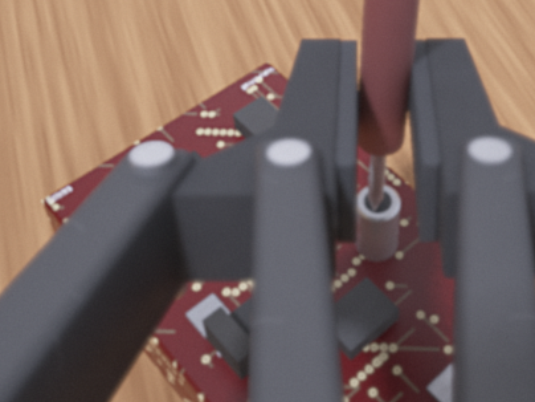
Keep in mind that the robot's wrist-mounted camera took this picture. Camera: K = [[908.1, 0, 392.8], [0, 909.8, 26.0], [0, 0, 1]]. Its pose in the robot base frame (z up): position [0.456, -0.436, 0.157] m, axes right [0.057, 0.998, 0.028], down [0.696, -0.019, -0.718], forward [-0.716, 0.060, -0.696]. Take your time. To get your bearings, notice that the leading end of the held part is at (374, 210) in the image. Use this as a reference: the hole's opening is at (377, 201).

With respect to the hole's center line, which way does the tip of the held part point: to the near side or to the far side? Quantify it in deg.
1° to the near side
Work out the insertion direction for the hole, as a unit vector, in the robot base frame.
[0.00, 0.00, -1.00]
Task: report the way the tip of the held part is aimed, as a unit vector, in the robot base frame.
[0.02, -0.04, -1.00]
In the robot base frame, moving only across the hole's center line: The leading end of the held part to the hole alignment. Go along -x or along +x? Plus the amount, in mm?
3 mm -x
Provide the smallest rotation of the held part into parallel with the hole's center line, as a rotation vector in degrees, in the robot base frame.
[2, 1, 0]
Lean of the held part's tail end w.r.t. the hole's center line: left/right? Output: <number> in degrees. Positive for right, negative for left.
2
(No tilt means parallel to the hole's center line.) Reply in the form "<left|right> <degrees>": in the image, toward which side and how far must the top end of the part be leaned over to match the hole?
left 2
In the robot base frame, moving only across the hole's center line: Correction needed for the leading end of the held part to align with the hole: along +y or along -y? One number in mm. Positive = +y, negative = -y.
1
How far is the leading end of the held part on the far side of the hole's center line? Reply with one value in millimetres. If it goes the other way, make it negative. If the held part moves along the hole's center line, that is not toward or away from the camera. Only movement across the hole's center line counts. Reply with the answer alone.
-3
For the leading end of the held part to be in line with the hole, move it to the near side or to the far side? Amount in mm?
3 mm to the far side
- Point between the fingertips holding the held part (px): (383, 74)
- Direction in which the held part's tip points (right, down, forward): [-0.06, 0.73, 0.68]
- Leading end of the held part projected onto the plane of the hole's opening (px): (374, 213)
